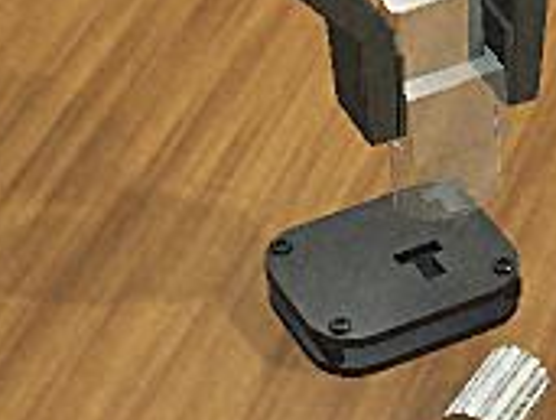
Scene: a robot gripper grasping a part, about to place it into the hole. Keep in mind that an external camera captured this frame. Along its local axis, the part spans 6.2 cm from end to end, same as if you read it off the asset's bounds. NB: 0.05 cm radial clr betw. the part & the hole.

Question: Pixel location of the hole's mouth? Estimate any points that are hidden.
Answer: [425, 261]
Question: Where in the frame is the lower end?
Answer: [451, 220]
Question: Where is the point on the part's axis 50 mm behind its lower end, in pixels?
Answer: [433, 34]
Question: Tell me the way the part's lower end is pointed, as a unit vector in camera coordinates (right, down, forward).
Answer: [0.02, 0.68, 0.74]
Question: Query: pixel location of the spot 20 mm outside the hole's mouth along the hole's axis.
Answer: [422, 190]
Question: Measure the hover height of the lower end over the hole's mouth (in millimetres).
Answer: 11.0 mm
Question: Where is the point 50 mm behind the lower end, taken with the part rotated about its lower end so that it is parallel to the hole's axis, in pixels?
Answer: [445, 30]
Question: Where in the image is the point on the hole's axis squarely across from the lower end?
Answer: [423, 223]
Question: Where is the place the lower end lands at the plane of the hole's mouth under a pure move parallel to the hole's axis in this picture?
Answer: [452, 259]
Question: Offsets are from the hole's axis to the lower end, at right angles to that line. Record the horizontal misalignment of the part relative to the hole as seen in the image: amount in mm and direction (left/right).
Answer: 5.9 mm right
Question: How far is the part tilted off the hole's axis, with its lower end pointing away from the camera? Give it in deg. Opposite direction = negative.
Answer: 1
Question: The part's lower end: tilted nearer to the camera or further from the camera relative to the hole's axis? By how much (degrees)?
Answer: Further, 1°
